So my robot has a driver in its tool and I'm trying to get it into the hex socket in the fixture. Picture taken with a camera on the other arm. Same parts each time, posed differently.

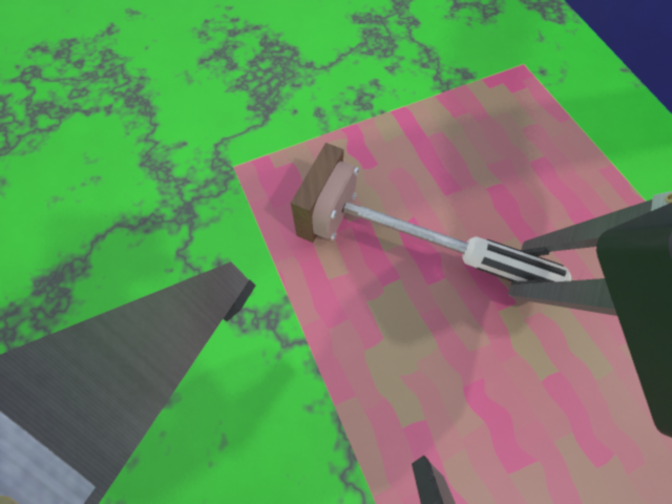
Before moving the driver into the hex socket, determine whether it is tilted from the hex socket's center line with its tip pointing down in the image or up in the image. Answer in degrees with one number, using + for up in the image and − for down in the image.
-2
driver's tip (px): [345, 206]

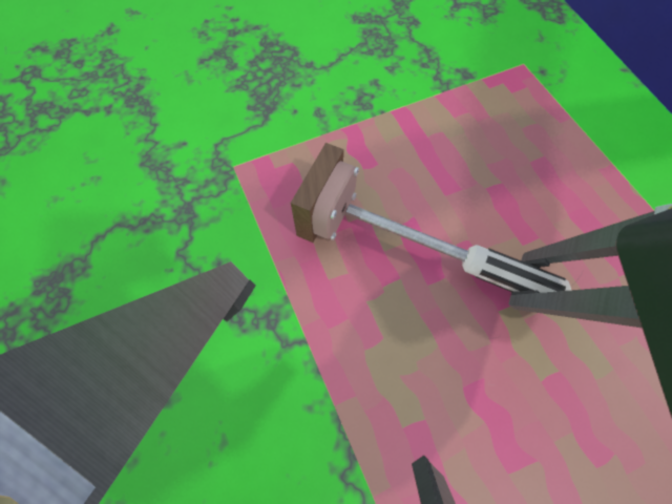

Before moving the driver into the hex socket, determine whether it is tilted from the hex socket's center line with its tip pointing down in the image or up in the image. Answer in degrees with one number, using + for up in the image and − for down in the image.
0
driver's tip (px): [347, 208]

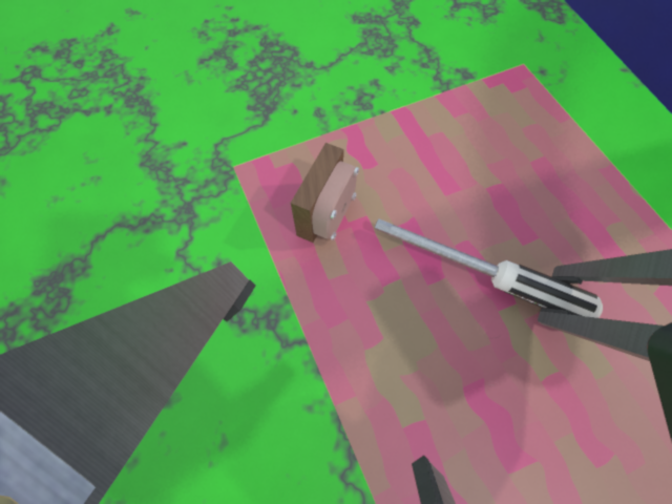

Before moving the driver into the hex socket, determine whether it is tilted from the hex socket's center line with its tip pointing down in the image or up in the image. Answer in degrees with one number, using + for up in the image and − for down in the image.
0
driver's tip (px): [376, 223]

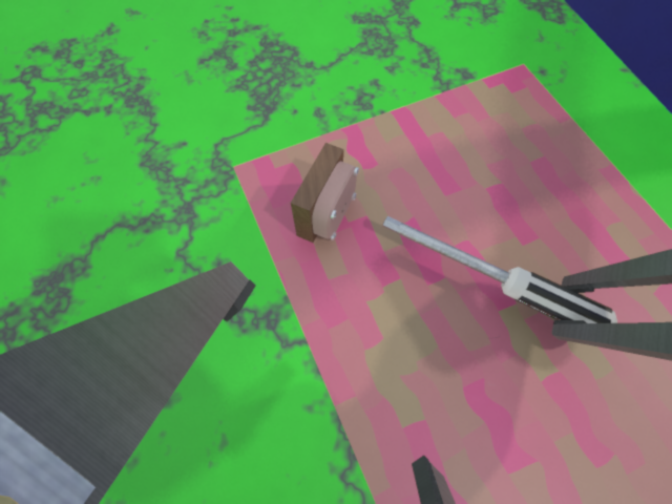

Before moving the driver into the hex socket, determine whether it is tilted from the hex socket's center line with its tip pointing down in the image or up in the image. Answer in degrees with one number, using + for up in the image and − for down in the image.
+3
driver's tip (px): [384, 221]

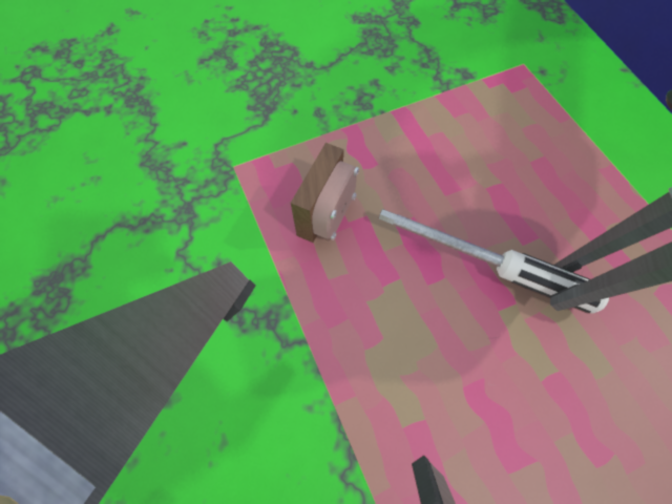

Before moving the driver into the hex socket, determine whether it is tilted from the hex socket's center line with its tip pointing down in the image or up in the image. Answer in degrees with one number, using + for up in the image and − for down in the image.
0
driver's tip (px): [380, 213]
